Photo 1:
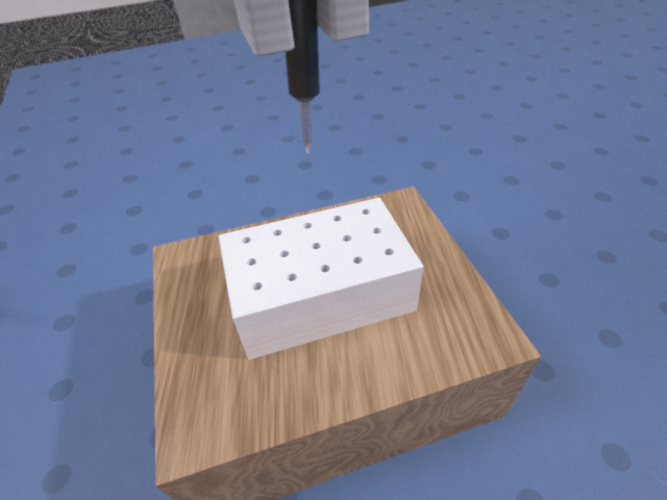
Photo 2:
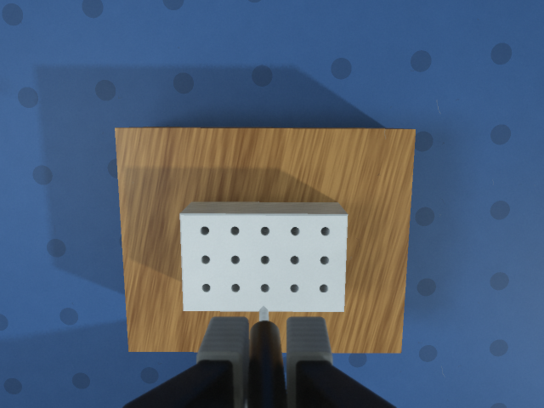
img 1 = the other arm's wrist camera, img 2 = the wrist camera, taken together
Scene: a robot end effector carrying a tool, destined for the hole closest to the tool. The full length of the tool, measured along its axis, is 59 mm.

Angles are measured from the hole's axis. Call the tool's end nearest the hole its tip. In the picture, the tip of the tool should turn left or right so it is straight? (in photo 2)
right
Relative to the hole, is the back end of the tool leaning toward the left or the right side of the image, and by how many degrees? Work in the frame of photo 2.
Toward the right side, 2 degrees
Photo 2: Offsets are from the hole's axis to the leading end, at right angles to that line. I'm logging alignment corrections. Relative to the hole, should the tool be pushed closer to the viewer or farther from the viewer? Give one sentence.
It should be pushed closer to the viewer.
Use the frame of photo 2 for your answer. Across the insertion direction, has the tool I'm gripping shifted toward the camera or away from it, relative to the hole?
It has shifted away from the camera.
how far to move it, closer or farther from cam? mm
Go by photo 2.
closer, 2.0 mm
